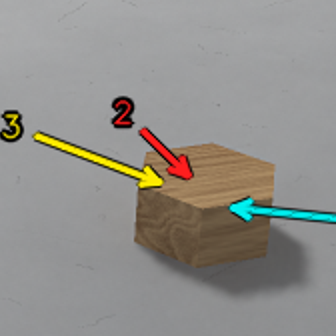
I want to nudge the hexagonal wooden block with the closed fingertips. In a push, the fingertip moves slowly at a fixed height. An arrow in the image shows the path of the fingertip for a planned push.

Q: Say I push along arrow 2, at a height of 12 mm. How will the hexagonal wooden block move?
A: It slides along with almost no turn.
